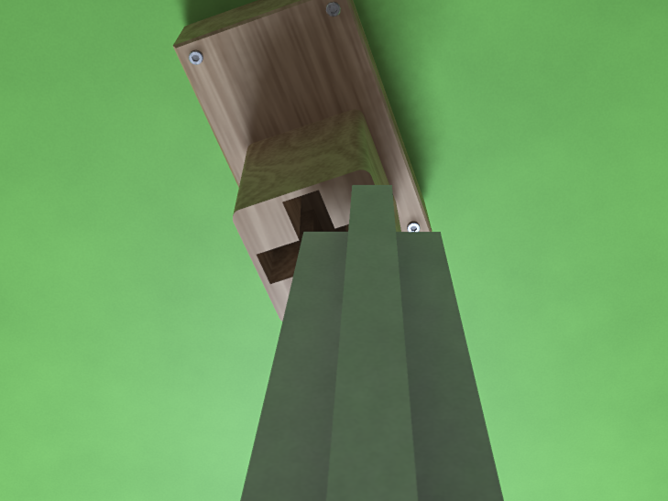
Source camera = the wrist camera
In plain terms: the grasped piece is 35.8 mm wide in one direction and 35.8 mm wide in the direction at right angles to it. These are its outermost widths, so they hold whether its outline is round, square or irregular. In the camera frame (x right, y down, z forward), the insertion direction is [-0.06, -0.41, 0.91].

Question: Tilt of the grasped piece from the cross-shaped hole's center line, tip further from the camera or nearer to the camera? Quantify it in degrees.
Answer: further, 9°
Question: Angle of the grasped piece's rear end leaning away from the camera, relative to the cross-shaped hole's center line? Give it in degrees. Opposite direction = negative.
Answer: -9
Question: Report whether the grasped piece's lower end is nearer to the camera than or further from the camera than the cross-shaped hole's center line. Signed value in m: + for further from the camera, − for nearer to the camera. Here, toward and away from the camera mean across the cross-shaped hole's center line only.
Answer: -0.0059
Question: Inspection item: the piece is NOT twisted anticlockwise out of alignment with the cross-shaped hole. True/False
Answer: True
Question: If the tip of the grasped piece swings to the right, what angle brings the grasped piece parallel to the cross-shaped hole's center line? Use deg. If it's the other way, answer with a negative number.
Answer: -3
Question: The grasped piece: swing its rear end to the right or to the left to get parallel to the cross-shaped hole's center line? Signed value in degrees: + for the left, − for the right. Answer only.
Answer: -3
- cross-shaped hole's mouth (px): [323, 249]
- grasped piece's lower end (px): [372, 250]
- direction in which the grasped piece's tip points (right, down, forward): [0.00, -0.26, 0.97]
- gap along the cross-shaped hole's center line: 0.0114 m
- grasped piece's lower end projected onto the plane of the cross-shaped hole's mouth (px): [369, 228]
